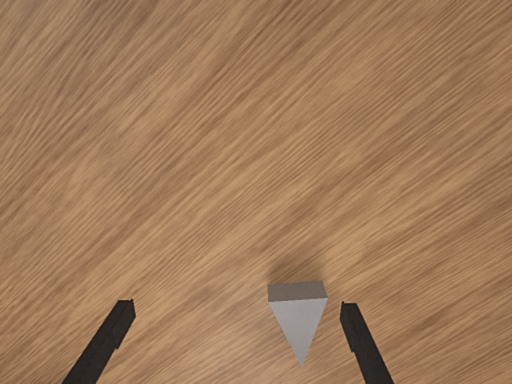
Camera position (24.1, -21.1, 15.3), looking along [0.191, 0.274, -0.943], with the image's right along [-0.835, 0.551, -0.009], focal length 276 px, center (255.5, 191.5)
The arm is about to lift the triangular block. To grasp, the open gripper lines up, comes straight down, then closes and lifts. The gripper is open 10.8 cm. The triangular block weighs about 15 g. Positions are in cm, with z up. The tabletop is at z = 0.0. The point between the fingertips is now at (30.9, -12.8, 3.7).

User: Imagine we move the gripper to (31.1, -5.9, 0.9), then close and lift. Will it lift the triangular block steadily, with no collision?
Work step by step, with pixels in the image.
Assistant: Open fingertips: (217, 347) and (373, 349)
Their height above the table: 0.9 cm
Way in: clear.
The fingers overlap it by 0.7 cm from their tips.
Width at the pads: 0.8 cm
Once gripped, the pads press on it about 20° from head-on.
Weight: about 15 g
Center of mass: (297, 314), 2.8 cm horizontally from the middle of where it's gripped
The pads can hold that.
Answer: Yes.
